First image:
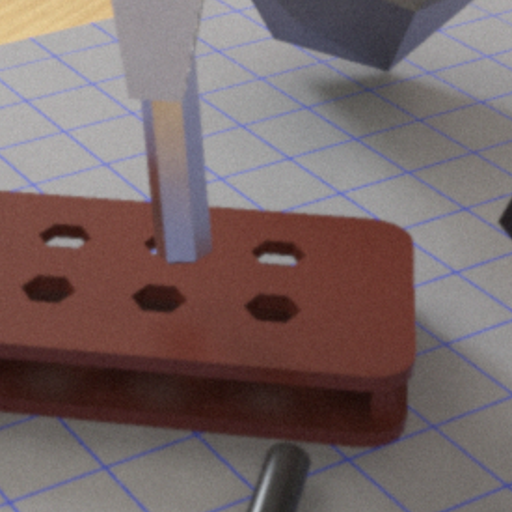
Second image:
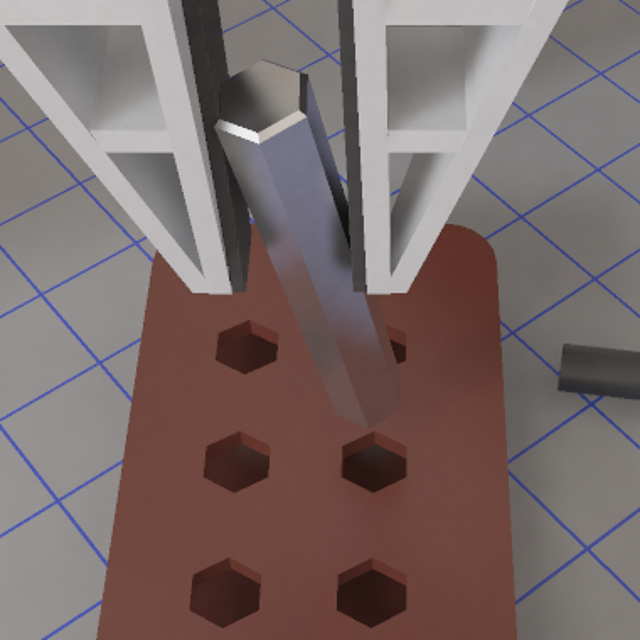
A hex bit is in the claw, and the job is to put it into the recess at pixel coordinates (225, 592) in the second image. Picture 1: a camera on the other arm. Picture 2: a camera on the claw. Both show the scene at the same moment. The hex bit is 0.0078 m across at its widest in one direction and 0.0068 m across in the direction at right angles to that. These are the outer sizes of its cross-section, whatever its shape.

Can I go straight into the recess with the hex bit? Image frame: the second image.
Not yet. Swing the hex bit's upper end 10° right and 7° away from the camera, pivoting on its leading end. Move the hex bit 17.3 mm left and 16.6 mm toward the camera. Then guide it straight in.
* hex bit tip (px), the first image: (184, 255)
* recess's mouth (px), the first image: (65, 236)
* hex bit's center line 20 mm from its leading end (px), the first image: (171, 116)
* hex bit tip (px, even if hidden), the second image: (369, 397)
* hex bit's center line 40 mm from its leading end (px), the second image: (278, 147)
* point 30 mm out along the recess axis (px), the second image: (180, 419)
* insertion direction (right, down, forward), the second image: [0.00, 0.54, 0.84]
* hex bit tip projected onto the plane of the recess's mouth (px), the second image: (371, 436)
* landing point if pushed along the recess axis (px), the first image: (182, 299)
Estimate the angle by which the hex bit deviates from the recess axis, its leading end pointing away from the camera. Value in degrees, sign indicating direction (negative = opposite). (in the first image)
-9
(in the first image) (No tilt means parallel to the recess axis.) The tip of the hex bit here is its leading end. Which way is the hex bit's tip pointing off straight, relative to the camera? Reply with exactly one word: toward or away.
toward
